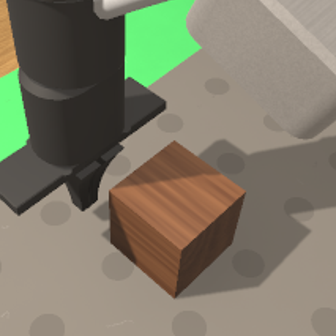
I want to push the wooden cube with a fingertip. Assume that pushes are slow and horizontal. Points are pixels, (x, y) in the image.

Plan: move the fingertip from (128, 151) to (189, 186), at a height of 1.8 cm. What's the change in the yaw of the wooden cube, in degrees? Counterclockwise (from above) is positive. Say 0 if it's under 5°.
-26
